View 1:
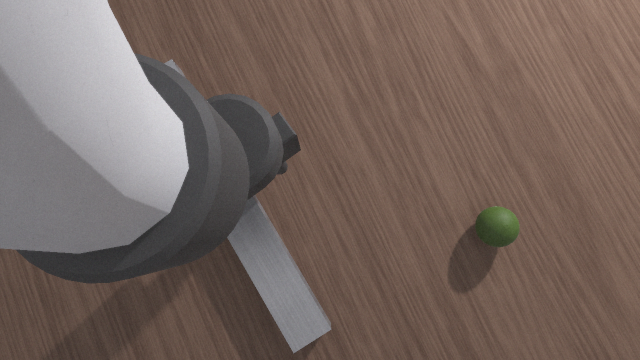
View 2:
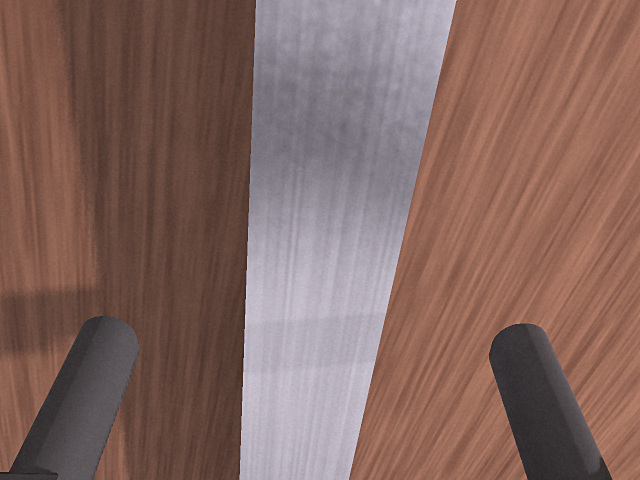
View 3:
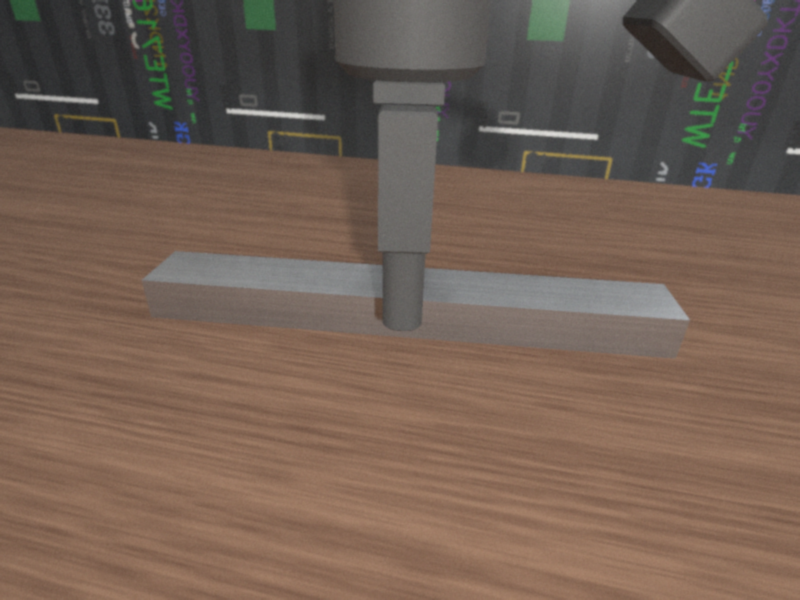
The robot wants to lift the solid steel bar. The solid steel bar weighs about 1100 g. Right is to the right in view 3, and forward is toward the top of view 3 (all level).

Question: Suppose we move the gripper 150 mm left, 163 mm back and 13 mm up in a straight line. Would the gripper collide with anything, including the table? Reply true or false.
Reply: false
